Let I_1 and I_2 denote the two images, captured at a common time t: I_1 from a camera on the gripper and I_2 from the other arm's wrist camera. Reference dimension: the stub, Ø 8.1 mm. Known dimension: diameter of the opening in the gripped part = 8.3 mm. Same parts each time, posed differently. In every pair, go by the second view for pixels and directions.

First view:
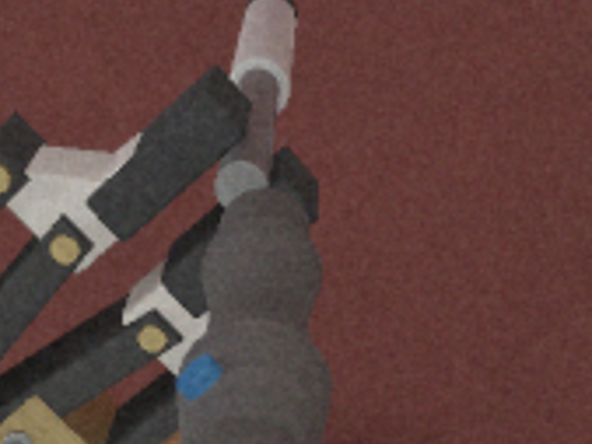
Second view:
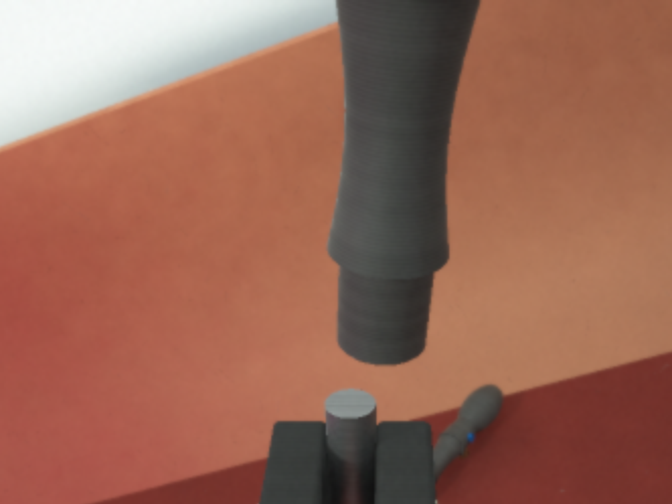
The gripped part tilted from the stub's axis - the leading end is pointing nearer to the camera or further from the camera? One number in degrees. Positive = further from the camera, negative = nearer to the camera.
+2.4

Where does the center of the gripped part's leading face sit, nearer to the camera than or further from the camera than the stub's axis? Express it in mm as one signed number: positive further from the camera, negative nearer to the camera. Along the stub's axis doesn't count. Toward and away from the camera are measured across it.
+1

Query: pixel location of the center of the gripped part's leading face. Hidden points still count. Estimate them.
[381, 341]

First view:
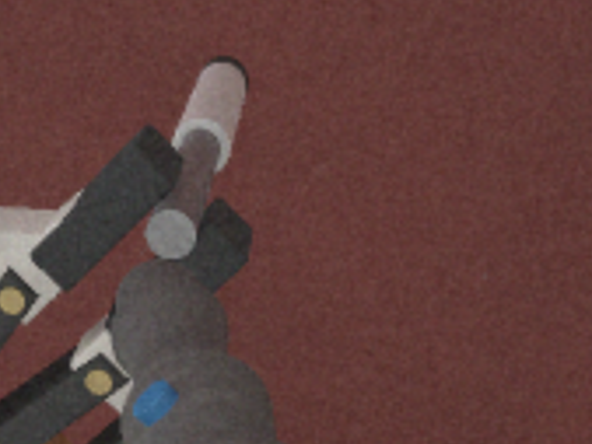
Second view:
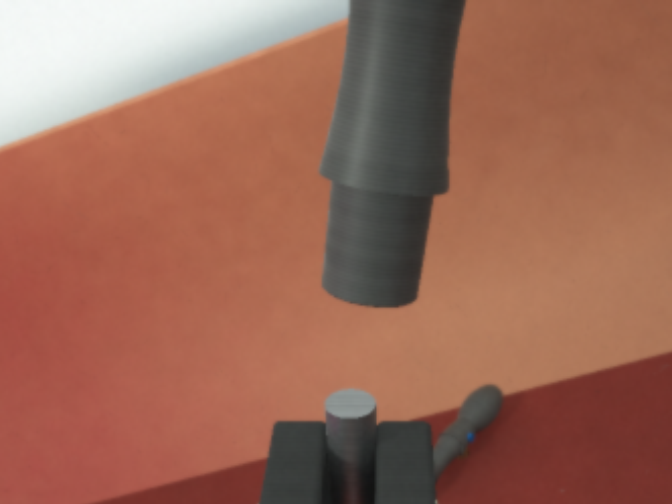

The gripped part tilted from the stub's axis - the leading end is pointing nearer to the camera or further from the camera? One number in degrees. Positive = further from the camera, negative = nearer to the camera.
-8.9

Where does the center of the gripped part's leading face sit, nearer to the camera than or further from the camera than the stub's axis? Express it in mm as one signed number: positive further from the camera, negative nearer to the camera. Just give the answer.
-3

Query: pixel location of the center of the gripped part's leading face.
[369, 291]

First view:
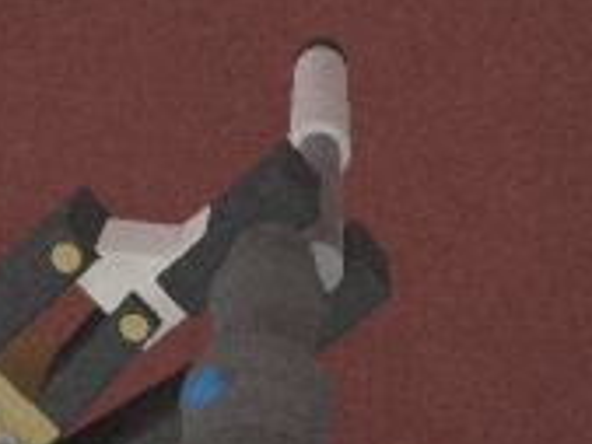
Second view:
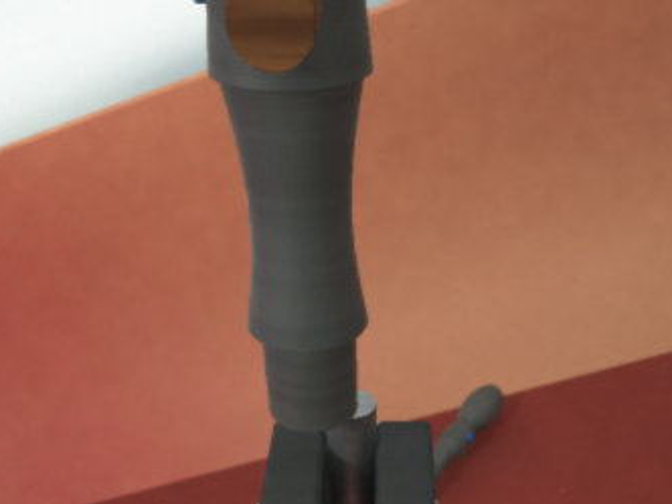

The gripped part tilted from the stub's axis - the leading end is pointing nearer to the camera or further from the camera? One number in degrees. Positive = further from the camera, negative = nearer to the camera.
0.0

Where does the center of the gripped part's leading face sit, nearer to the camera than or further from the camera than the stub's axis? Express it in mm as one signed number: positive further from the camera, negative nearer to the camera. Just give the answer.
-4

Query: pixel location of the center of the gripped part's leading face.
[313, 407]

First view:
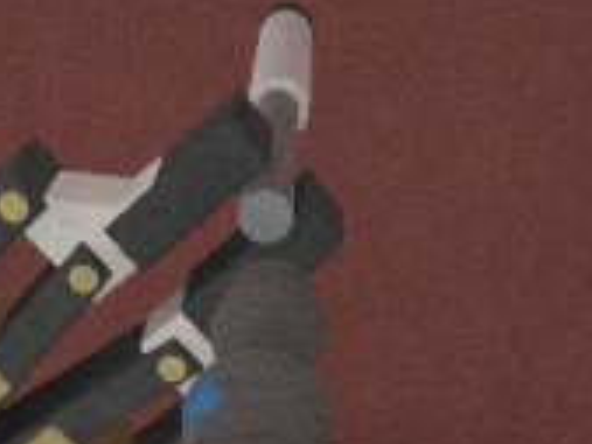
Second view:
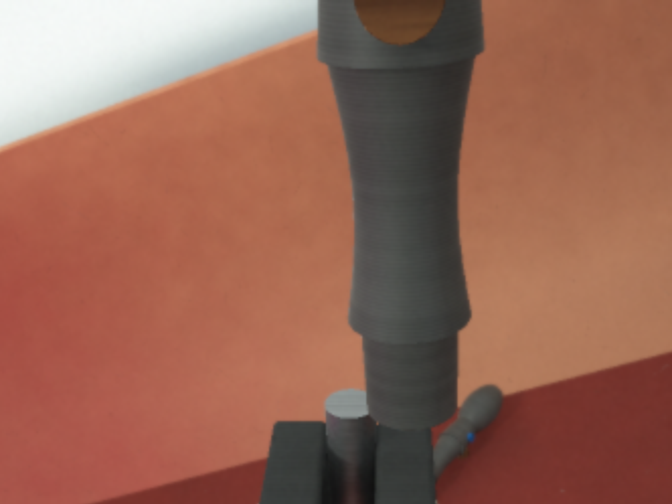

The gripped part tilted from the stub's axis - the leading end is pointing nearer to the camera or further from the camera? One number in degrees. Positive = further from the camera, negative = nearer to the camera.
-2.6

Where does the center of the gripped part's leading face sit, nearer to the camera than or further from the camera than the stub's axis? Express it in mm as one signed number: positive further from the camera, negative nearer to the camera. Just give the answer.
-7

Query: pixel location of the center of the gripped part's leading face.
[412, 406]

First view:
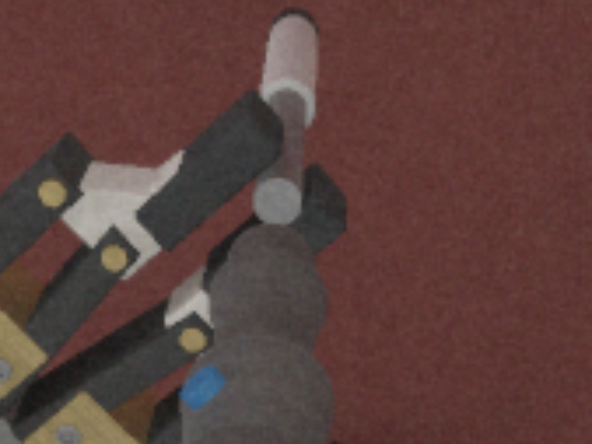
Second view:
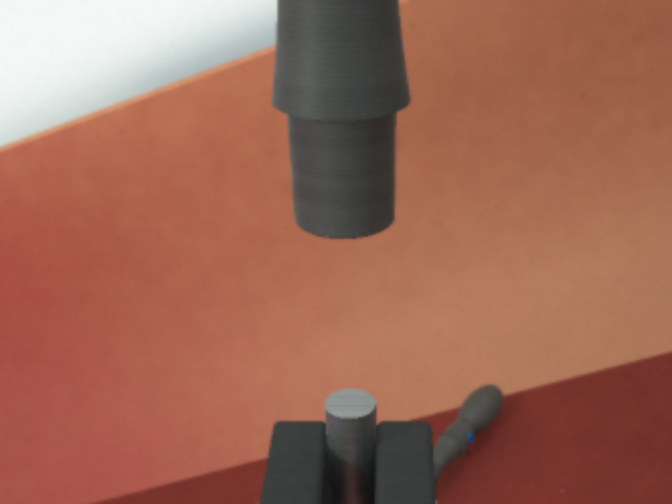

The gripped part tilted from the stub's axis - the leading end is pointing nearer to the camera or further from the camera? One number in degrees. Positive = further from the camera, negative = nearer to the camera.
0.0

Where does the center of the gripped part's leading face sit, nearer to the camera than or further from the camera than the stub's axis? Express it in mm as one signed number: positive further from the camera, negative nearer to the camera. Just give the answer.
0

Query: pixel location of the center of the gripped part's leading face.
[344, 219]

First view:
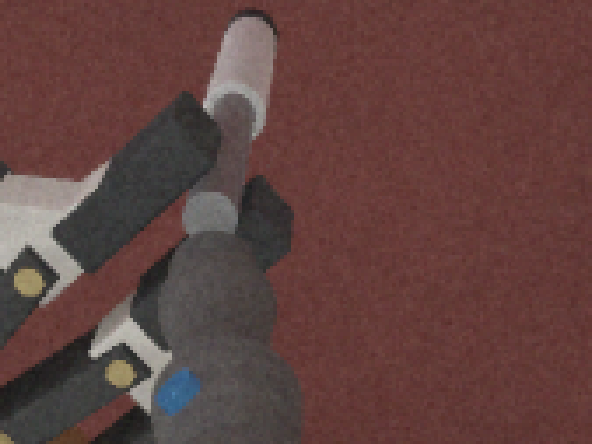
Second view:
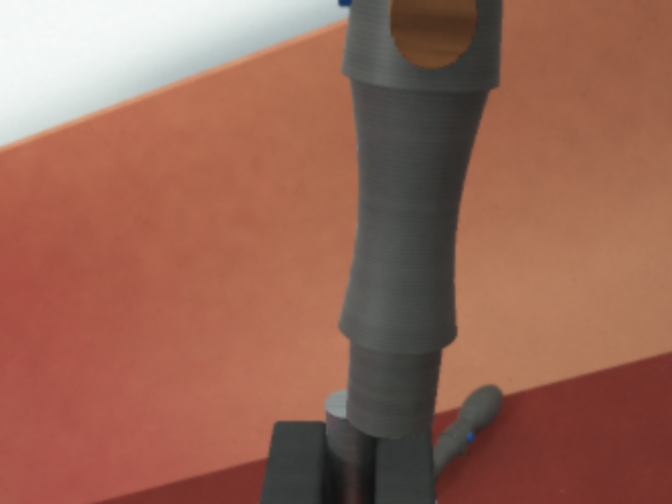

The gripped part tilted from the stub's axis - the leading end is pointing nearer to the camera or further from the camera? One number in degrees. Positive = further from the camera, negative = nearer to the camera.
-4.5

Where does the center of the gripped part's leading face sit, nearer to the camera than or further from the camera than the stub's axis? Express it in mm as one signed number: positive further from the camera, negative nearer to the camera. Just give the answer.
-5

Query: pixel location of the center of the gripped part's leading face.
[389, 416]
